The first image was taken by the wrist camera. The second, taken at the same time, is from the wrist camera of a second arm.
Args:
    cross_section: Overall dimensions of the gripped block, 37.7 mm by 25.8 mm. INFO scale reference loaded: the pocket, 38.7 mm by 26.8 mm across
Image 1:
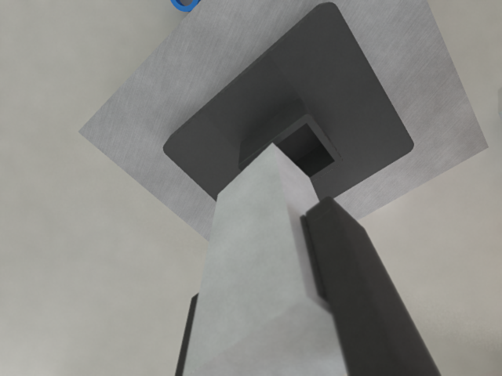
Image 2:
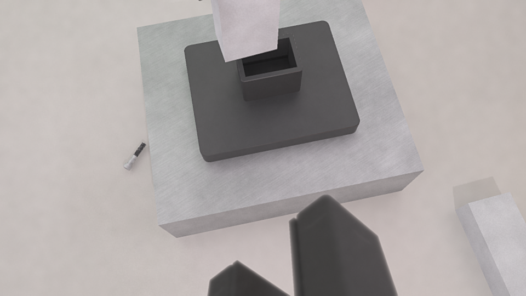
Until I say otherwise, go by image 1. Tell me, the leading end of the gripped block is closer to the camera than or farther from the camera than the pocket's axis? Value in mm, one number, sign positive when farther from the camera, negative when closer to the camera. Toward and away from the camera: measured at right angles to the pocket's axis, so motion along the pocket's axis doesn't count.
2
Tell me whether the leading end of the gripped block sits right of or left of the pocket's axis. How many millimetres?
left, 15 mm
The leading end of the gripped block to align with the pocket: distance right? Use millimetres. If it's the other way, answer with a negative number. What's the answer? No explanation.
15
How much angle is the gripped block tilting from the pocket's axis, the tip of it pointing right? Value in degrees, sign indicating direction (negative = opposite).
-1
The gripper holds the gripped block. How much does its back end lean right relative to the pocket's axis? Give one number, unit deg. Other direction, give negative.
1
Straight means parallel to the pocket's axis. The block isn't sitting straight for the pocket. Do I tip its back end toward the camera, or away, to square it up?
Away
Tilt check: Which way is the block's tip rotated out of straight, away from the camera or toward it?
The tip is rotated 3° away from the camera.
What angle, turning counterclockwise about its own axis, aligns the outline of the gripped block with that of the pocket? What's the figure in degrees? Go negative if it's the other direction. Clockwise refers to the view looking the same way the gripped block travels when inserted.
-6
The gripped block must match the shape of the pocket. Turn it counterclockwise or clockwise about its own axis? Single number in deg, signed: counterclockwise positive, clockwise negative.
-6
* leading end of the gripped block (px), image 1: (262, 186)
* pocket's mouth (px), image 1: (290, 164)
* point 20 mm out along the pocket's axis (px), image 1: (294, 183)
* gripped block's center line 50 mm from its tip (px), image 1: (269, 255)
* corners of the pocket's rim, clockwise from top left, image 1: (245, 167), (306, 122), (335, 161), (275, 199)
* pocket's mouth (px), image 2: (267, 56)
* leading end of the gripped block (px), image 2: (246, 41)
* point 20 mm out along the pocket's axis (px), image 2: (267, 40)
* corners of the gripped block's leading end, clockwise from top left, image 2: (215, 33), (265, 21), (277, 48), (225, 62)
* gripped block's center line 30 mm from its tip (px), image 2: (244, 11)
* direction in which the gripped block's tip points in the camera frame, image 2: [-0.01, 0.41, 0.91]
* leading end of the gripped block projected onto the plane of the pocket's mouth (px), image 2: (247, 53)
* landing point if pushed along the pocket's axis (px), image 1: (262, 171)
